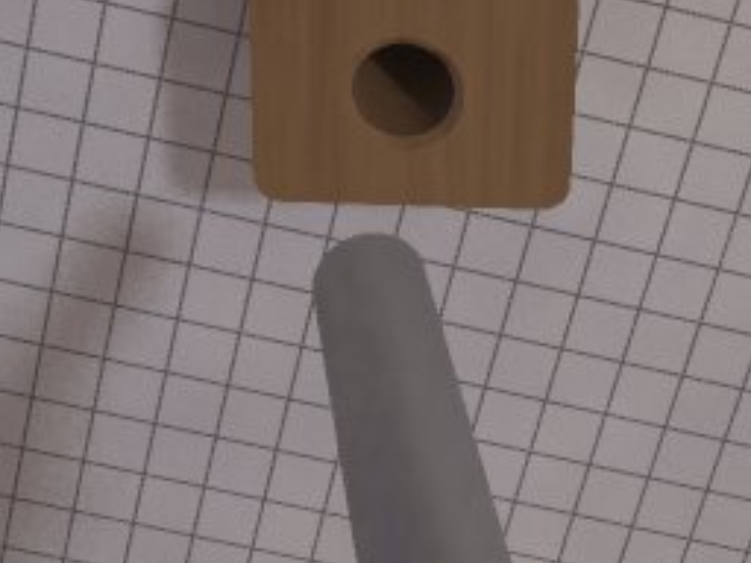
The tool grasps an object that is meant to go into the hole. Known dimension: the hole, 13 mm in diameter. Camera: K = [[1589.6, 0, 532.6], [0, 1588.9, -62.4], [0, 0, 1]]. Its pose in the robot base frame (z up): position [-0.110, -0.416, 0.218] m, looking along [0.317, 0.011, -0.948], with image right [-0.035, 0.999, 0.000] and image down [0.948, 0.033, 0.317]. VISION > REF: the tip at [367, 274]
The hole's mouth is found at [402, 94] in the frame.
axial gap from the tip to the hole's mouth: 43.6 mm
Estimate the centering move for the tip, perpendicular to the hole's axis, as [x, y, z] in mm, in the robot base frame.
[-0.1, 0.1, 0.0]
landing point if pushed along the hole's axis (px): [401, 95]
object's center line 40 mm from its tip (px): [428, 542]
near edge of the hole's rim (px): [411, 47]
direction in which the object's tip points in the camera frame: [-0.21, -0.32, 0.92]
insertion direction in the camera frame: [0.00, -0.32, 0.95]
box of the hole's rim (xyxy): [351, 47, 453, 141]
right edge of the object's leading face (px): [406, 277]
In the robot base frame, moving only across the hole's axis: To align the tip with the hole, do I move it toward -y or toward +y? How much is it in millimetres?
+y, 0.1 mm
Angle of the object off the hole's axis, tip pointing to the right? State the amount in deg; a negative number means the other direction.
-12
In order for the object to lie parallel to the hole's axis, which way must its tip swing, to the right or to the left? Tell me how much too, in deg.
right, 12°
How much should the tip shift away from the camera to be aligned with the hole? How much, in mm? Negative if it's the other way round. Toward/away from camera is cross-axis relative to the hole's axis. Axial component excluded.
-0.2
